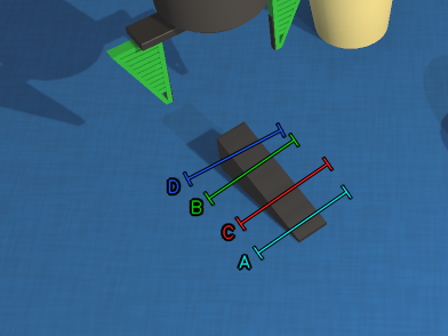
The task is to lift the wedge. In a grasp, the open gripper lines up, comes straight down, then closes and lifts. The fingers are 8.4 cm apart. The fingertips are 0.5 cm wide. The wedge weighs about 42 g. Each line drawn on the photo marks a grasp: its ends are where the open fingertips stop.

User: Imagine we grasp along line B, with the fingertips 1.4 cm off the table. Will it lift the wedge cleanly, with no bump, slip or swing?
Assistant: Yes.
